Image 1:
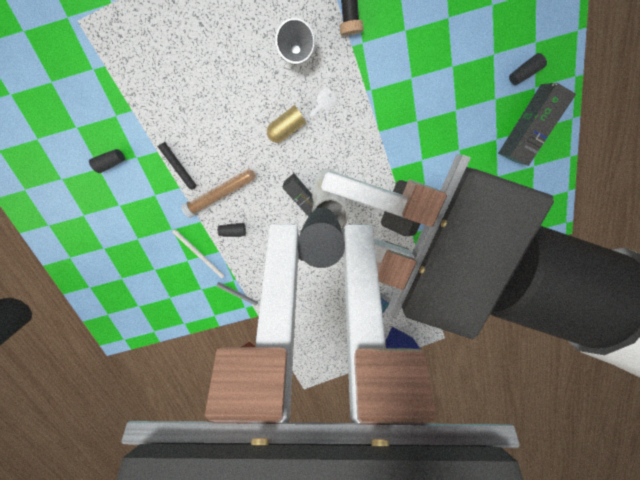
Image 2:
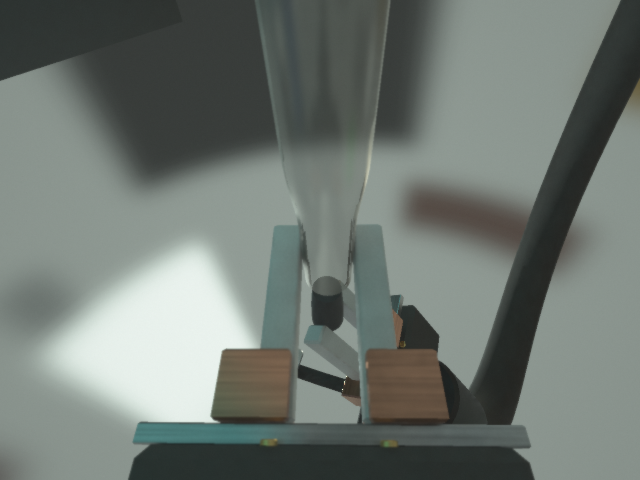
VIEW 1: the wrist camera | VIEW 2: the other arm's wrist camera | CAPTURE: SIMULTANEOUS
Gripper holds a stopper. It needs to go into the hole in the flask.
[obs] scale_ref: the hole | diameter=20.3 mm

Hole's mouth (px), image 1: [329, 216]
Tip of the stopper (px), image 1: [322, 222]
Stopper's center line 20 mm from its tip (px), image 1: [321, 233]
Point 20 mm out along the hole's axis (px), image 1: [330, 225]
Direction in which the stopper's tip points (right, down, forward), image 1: [0.02, -0.32, 0.95]
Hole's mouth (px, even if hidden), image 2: [328, 274]
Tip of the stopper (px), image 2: [326, 288]
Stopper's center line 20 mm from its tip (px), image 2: [327, 304]
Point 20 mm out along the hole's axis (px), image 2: [328, 293]
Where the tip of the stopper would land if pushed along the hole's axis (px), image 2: [326, 266]
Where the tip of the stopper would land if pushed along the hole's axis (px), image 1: [322, 212]
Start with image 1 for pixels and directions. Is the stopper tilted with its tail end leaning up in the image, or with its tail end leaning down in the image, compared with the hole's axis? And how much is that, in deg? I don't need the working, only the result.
0°
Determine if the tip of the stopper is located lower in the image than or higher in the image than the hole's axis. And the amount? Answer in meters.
0.0025 m higher
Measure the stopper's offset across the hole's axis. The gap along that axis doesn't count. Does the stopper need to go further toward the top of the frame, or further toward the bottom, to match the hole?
Further toward the bottom
